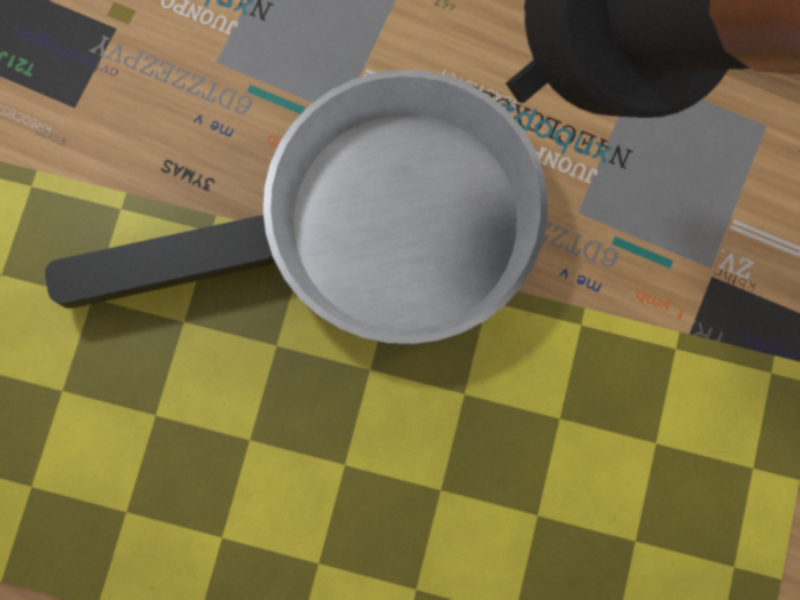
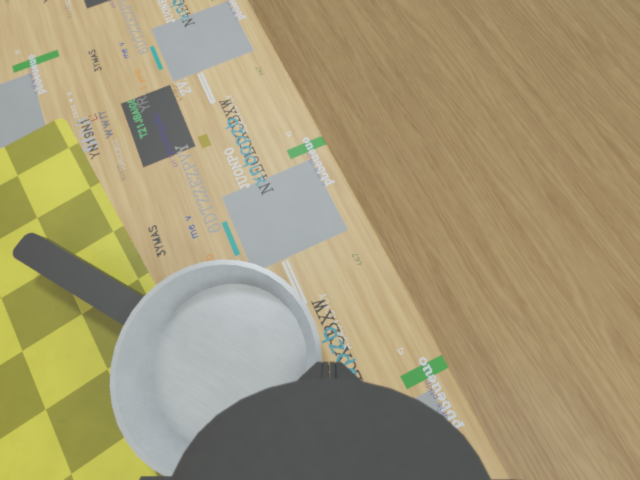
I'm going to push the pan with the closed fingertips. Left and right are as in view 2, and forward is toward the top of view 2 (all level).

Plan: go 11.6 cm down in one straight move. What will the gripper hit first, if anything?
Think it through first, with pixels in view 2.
Path of the gripper's tip: [329, 371] to [328, 361]
Height above the table: 13.0 cm to 1.4 cm
After 9.5 cm, a finger hits the pan at [320, 369].
Answer: The pan
